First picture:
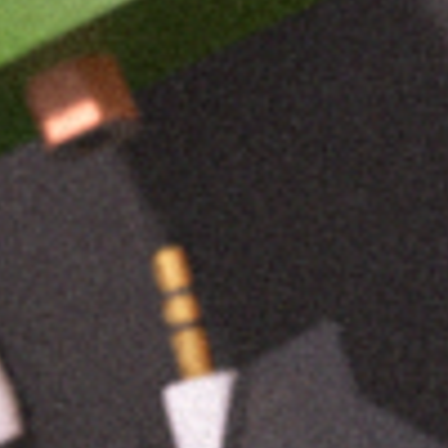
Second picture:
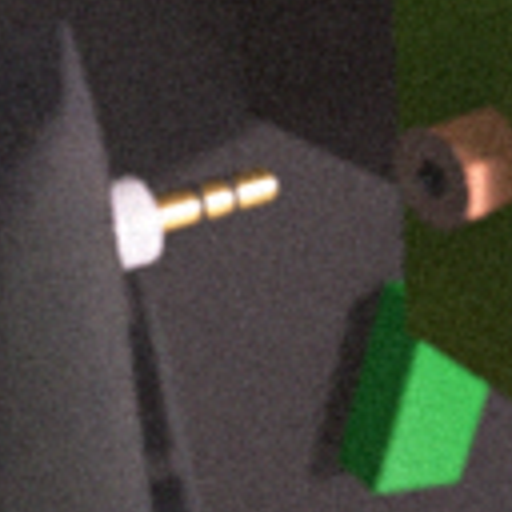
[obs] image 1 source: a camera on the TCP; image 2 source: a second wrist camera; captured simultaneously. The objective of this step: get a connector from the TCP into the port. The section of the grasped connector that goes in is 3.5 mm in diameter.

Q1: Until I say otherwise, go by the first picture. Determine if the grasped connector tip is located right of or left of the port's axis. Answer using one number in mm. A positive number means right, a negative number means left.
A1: +2.5
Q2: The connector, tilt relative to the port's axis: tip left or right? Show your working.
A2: Tip at [167, 250]
20 mm back along its center line: [215, 439]
If it were straight, that would be at [240, 430]
The difference has a component of 25.6 px left
At about 9.85 px/mm, that's 25.6 / 9.85 = 2.6 mm
Its tail end leans asin(2.6 / 20) = 7° that way, so its tip points right
Final answer: Right
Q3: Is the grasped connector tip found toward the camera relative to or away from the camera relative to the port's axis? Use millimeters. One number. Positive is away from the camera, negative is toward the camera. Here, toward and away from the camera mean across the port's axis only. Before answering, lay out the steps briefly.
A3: The first picture: tip at [167, 250], port at [95, 140]
The second picture: tip at [266, 182], port at [431, 179]
Let g be the gap along the axis, d the offset away from the first picture's camera, and s the offset to the right in the first picture
s ≈ 2.5 mm
In the first picture it looks 12.9 mm out along the axis: 0.96 g + 0.28 d = 12.9
In the second picture it looks -5.5 mm across the axis (down is positive): -0.79 d + 0.62 s = -5.5
Solving: g = 10.8 mm, d = 8.9 mm
Final answer: +8.9
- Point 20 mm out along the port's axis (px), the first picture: [173, 334]
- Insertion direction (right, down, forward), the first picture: [-0.38, -0.92, 0.04]
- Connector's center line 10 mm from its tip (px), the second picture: [175, 208]
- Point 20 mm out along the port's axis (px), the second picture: [238, 257]
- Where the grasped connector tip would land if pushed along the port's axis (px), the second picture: [362, 145]
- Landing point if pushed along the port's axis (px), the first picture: [128, 154]
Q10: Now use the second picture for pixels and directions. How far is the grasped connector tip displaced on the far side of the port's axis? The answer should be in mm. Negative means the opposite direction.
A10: +7.6
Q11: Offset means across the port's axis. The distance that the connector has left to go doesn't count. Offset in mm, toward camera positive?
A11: -7.6 mm
